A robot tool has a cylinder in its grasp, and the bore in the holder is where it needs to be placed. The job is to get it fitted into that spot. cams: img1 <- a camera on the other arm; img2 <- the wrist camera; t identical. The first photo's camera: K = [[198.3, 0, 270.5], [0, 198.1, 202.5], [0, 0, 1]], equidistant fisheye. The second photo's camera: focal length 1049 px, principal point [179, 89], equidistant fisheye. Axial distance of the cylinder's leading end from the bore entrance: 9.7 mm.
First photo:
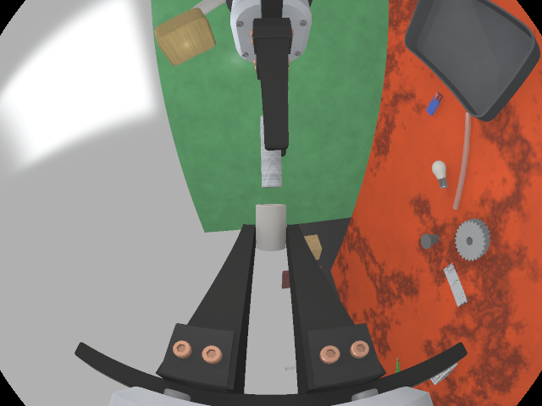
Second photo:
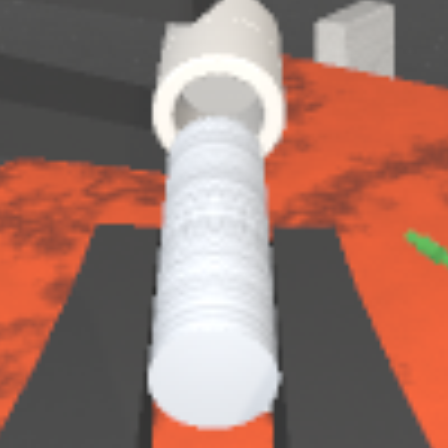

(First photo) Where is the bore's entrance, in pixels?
[271, 204]

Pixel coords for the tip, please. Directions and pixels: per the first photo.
[272, 187]

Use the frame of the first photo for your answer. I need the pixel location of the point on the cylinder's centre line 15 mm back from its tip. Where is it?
[271, 160]

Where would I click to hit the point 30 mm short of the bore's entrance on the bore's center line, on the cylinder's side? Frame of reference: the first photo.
[271, 150]

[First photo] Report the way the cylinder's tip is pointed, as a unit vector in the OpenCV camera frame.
[0.03, 1.00, 0.03]

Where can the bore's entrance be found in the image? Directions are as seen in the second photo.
[218, 117]

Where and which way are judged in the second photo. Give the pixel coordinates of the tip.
[216, 159]

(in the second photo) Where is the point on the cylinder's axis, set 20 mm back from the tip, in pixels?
[215, 250]

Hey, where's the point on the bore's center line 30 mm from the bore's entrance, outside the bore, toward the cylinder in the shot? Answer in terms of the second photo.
[211, 252]

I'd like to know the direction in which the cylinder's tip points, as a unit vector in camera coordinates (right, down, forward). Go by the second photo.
[0.04, -0.41, 0.91]

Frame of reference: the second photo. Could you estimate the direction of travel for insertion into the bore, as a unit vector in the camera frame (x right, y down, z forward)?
[0.06, -0.43, 0.90]

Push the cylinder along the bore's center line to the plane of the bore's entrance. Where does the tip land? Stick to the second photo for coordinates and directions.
[217, 121]

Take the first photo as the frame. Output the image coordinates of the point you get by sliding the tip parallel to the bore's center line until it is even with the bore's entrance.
[272, 204]

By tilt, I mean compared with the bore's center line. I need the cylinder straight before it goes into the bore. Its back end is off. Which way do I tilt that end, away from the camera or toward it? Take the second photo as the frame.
Away from the camera.

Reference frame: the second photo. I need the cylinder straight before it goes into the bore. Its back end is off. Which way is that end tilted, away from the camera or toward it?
Toward the camera.

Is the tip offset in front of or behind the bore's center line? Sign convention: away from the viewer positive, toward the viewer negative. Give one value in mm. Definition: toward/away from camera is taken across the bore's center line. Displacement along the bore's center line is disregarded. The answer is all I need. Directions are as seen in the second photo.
+0.6

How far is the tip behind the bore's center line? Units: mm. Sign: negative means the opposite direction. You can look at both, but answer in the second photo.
+0.6

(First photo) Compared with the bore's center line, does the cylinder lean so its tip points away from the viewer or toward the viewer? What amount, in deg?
1° toward

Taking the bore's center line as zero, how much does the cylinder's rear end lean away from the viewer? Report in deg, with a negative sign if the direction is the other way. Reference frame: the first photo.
+1
